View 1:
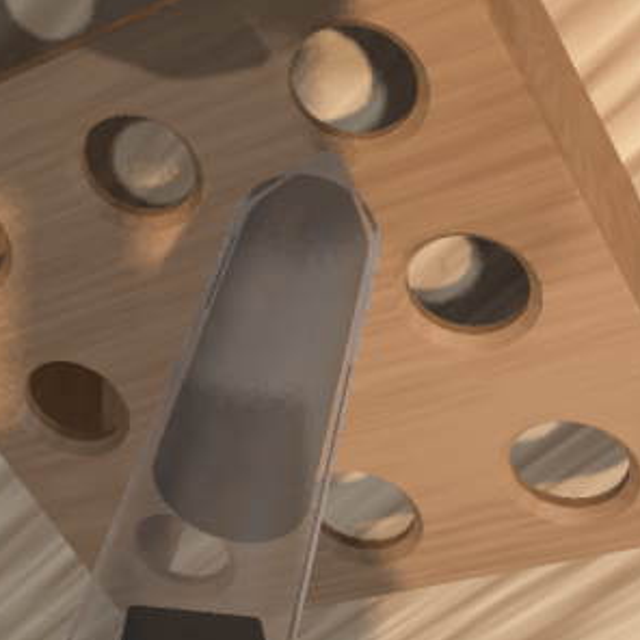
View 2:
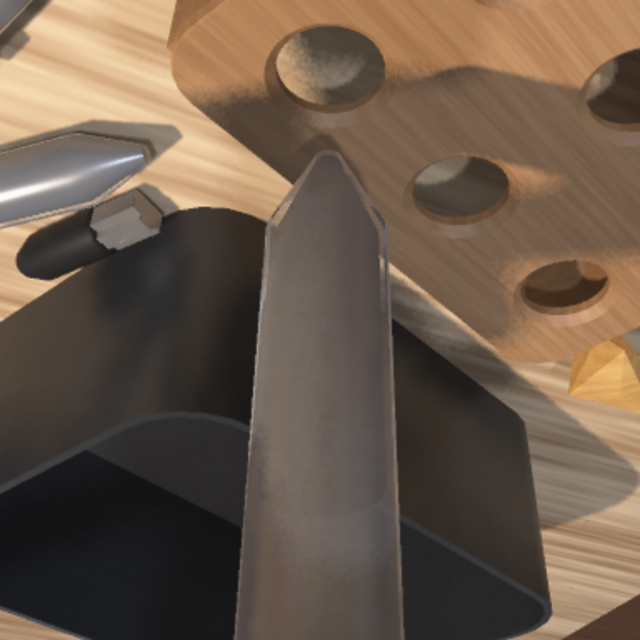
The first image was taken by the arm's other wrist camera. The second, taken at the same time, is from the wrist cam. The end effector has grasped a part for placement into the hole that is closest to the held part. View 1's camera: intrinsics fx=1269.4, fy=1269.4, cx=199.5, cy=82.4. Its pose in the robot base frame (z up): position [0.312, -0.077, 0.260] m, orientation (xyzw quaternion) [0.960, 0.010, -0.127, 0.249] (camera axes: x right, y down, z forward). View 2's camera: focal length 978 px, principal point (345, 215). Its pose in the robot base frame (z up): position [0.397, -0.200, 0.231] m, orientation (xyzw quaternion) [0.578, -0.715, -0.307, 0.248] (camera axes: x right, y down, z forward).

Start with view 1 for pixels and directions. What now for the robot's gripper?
It's lined up and straight, so slide it straight in.
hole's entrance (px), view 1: (350, 90)
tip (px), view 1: (328, 165)
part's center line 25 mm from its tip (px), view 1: (295, 273)
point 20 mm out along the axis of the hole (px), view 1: (329, 158)
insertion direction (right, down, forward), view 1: [0.25, -0.48, 0.84]
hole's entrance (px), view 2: (330, 78)
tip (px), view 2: (328, 160)
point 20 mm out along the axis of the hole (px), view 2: (329, 152)
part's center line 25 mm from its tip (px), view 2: (326, 274)
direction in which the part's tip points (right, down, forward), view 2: [0.00, -0.72, 0.69]
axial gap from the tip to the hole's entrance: 22.1 mm
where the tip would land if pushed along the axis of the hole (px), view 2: (329, 77)
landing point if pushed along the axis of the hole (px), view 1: (351, 89)
